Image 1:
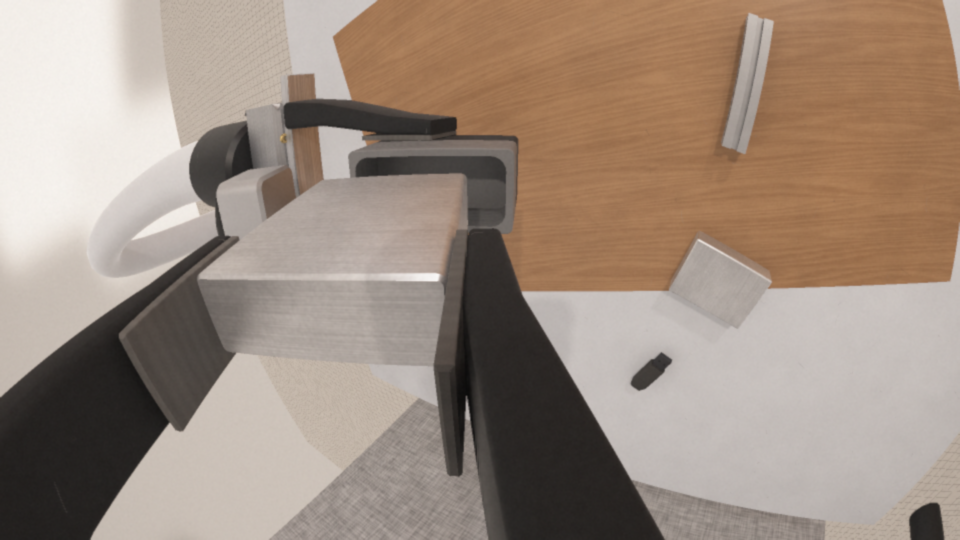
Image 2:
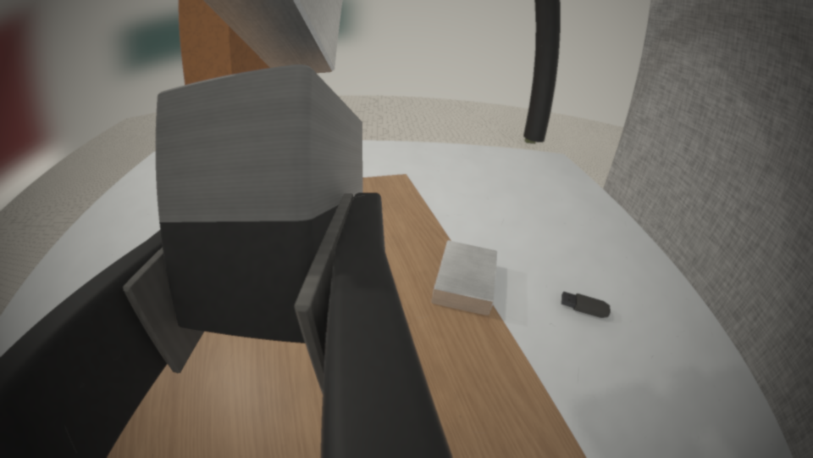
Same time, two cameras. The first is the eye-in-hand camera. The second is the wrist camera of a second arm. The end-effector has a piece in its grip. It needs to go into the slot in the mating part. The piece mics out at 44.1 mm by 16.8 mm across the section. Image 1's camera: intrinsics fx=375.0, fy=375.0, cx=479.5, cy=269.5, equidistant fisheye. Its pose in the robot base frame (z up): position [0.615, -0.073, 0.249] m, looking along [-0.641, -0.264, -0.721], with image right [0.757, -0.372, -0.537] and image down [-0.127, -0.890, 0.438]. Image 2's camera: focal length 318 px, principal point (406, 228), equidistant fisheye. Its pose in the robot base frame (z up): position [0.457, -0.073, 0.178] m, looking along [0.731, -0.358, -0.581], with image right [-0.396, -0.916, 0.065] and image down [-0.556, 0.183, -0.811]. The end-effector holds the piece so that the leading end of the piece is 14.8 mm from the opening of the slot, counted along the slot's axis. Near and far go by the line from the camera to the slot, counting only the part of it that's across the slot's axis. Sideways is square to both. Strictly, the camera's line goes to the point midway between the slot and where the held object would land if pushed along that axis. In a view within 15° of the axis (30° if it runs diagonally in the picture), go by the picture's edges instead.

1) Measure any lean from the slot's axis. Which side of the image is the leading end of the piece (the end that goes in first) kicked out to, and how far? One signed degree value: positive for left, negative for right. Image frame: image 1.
7°

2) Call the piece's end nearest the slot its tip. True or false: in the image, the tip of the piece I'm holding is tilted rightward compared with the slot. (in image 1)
False
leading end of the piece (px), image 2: (276, 36)
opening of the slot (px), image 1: (427, 191)
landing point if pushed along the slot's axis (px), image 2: (272, 102)

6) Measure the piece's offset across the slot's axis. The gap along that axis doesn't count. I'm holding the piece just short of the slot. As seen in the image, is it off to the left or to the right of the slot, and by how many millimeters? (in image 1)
To the left, 6.9 mm

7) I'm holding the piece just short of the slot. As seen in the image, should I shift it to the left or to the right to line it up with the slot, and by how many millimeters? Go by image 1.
To the right, 6.9 mm

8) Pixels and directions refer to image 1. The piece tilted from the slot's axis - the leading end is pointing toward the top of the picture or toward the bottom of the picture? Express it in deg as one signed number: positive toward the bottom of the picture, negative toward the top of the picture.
-1

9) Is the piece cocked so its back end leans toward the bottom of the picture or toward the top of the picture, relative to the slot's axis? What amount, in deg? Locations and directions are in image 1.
1° down
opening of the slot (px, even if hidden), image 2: (285, 107)
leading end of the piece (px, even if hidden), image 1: (392, 202)
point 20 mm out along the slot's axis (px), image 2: (290, 27)

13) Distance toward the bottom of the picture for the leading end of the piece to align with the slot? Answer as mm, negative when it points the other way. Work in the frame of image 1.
0.3

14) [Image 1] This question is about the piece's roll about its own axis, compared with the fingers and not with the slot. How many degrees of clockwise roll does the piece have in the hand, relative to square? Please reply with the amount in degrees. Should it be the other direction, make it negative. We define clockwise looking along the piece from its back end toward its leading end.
0
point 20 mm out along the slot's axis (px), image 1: (409, 209)

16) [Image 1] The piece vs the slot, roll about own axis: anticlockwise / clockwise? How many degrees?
0°
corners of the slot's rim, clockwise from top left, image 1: (353, 158), (506, 156), (505, 227), (361, 223)
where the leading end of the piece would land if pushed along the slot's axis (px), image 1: (407, 190)

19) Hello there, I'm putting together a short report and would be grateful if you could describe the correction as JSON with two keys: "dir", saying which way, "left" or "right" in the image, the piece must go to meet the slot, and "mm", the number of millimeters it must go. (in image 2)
{"dir": "right", "mm": 3.0}
